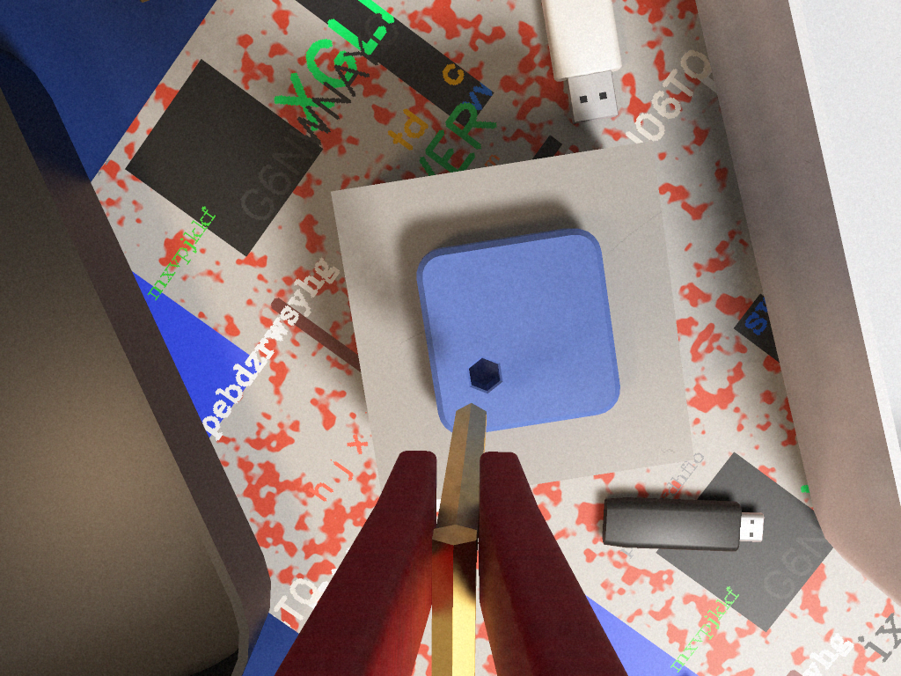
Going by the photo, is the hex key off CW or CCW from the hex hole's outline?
It's off 9° CW.

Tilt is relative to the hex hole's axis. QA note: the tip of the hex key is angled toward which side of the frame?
Right

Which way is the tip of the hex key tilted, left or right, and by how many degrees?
Right, 4 degrees

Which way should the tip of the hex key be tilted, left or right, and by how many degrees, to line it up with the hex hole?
Left, 4 degrees

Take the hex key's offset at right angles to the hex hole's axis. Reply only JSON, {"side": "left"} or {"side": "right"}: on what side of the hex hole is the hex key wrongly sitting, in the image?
{"side": "left"}

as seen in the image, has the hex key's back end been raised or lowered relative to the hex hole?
it's been lowered.

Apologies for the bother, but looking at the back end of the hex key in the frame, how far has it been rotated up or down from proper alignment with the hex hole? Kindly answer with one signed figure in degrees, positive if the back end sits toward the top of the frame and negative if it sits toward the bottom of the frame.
-6°

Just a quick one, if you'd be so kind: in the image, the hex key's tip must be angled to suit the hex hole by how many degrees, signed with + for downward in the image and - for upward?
+6°

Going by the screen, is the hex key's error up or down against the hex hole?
The error is down on the screen.

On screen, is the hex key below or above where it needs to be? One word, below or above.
below

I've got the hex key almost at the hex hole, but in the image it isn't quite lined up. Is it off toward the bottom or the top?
bottom
